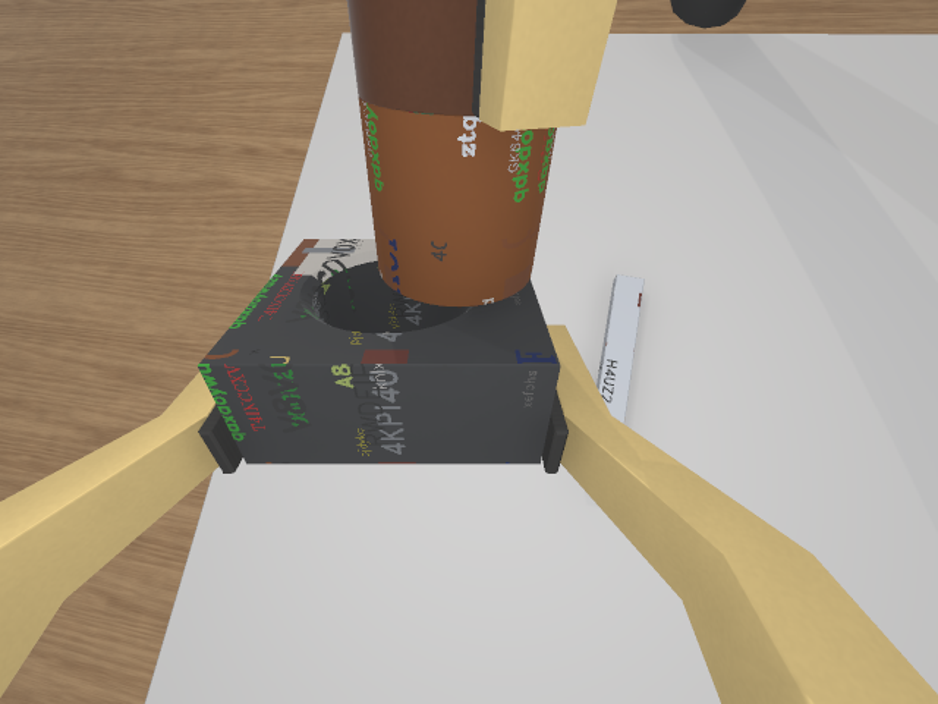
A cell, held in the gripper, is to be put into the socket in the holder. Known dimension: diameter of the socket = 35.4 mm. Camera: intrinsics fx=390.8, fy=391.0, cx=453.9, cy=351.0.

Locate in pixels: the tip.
(455, 264)
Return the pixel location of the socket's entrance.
(394, 283)
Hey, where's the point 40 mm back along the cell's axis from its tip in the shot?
(462, 25)
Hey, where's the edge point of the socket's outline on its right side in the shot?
(474, 280)
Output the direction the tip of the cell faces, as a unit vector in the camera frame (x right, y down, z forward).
[-0.02, 0.75, 0.66]
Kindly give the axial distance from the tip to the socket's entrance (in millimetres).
3.3 mm
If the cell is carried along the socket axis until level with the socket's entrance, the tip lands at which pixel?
(455, 278)
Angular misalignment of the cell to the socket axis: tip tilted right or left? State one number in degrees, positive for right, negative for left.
-1
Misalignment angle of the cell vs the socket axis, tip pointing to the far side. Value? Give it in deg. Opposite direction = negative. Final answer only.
5
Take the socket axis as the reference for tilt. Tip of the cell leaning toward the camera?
No
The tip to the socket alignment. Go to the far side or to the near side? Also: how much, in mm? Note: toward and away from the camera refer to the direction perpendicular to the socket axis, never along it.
near side, 1.2 mm
